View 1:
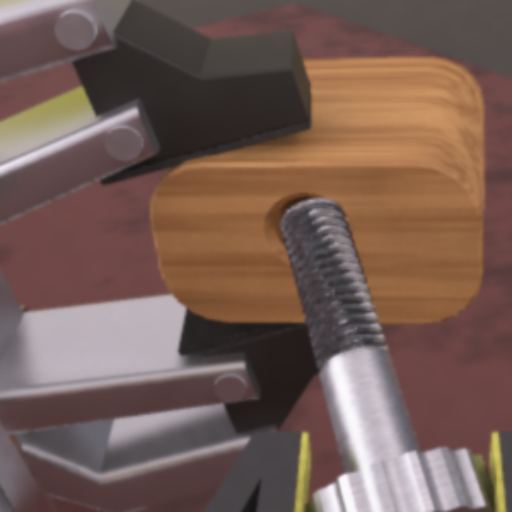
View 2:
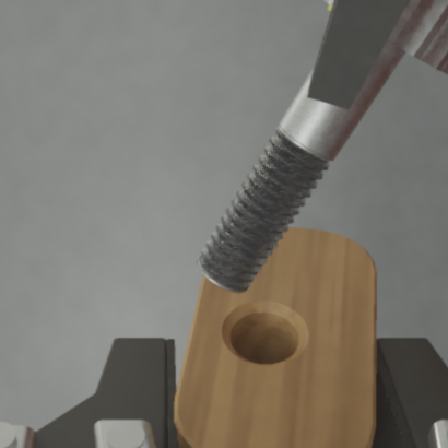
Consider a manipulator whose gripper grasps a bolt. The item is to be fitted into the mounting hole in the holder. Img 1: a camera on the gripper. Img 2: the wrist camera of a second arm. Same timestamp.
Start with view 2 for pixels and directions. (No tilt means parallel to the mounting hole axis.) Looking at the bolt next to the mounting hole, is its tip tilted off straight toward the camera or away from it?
Its tip is tilted off toward the camera.
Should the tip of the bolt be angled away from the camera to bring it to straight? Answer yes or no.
yes
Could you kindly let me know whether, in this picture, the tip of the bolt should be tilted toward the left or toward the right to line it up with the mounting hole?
The tip should be tilted toward the right.
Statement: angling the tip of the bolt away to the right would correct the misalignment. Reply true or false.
true
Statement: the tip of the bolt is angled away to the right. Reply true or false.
false
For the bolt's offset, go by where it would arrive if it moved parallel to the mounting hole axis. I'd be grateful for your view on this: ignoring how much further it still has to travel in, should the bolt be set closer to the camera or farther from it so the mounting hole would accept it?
closer
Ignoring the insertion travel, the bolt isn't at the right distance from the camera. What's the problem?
It's too far from the camera.
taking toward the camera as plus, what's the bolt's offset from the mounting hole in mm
-3 mm
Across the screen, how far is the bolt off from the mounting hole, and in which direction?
6 mm to the left
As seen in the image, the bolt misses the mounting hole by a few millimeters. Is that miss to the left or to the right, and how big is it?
To the left, 6 mm
